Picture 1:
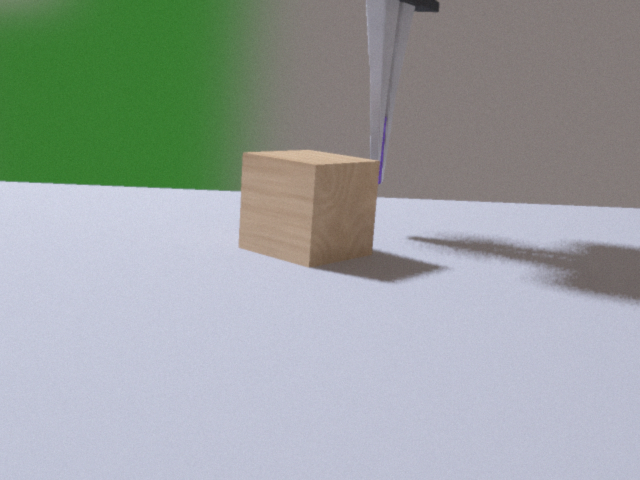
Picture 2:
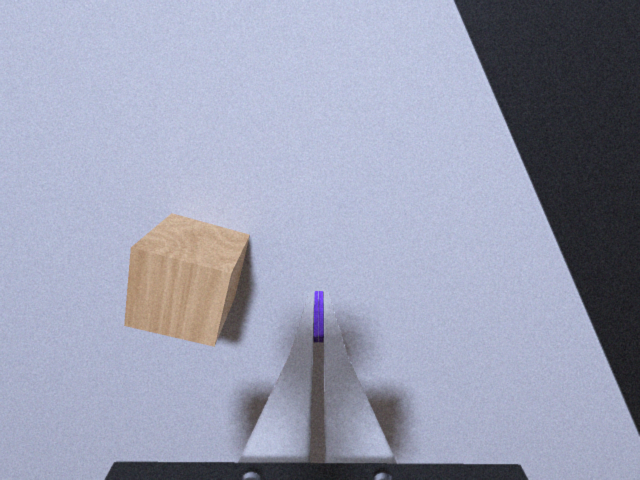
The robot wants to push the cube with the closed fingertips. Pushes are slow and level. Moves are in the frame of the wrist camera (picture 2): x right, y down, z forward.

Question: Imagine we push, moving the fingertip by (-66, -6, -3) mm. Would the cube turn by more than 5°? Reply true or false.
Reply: false

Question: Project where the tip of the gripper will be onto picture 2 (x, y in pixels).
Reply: (197, 282)
